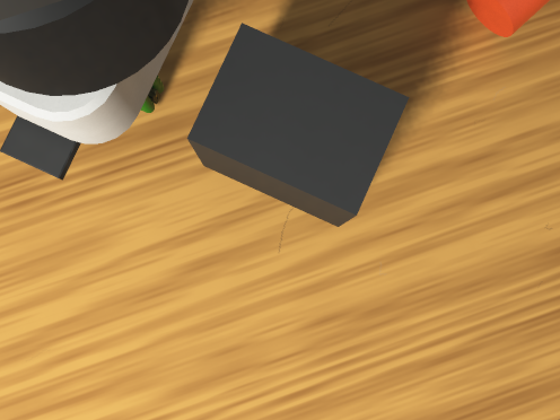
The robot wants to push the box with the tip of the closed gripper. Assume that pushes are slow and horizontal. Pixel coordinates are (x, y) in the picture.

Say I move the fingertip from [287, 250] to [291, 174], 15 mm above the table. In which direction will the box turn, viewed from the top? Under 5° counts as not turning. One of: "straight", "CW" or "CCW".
straight

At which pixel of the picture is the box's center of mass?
[295, 135]
